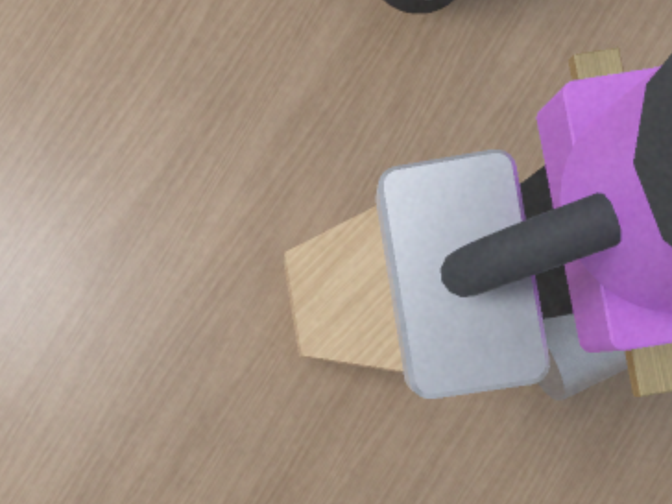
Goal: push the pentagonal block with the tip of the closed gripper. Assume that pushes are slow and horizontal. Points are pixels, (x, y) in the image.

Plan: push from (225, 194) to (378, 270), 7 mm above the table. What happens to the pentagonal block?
It slides, and turns clockwise by about 20° (seen from above).
